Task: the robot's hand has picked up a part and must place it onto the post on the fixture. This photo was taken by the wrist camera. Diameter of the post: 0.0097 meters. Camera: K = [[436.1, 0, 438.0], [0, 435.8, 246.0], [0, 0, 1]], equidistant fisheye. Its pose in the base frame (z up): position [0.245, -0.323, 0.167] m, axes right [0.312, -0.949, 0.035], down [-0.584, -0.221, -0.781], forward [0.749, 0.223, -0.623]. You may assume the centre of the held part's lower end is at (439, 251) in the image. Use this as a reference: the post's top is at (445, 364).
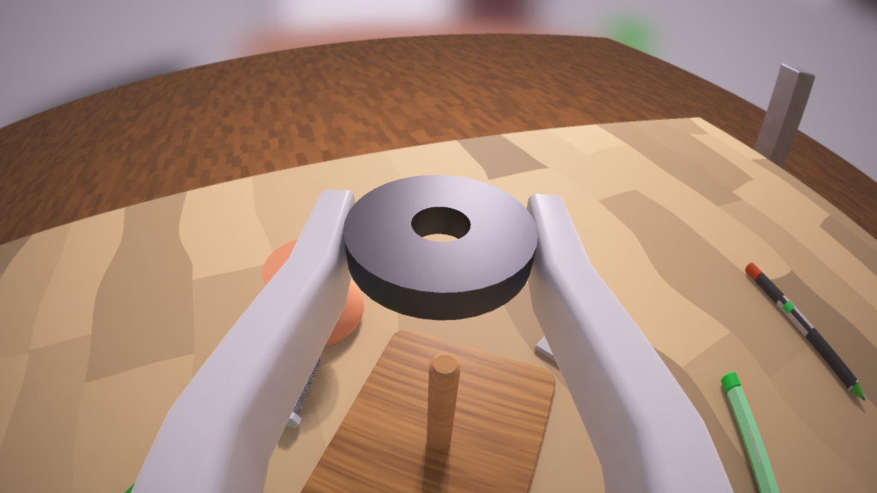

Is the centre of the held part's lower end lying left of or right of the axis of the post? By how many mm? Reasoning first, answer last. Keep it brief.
Leading end at (439, 251), post at (445, 364)
Gap along the axis ≈ 45.0 mm
Pushed straight on, it lands at (434, 366)
Its miss has a component of 10.7 px left
Scale that way ≈ 3.29 px/mm
Offset = 10.7 / 3.29 = 3.3 mm
Answer: 3.3 mm left
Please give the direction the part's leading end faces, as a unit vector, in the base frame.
[0.01, 0.00, -1.00]
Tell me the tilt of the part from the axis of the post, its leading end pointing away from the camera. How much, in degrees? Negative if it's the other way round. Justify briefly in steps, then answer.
Leading end at (439, 251)
10 mm back along its center line: (441, 215)
If it were straight, that would be at (441, 215)
The difference has a component of 0.3 px closer to the camera
At about 2.61 px/mm, that's 0.3 / 2.61 = 0.1 mm
Its back end leans asin(0.1 / 10) = 1° that way, so its leading end points farther from the camera
Answer: 1
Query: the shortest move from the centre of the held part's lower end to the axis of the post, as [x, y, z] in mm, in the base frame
[1.9, -2.8, 0.0]
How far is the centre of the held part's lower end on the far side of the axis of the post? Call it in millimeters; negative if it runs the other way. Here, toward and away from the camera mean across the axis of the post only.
-1.1
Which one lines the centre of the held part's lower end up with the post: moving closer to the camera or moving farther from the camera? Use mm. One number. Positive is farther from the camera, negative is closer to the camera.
1.1
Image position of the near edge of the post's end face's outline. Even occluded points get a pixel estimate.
(444, 373)
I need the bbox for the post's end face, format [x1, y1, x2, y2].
[433, 354, 456, 373]
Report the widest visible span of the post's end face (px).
24
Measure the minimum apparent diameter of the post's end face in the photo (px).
19
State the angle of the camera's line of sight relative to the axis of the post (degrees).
36
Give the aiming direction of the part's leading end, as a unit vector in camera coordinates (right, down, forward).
[-0.03, 0.78, 0.63]
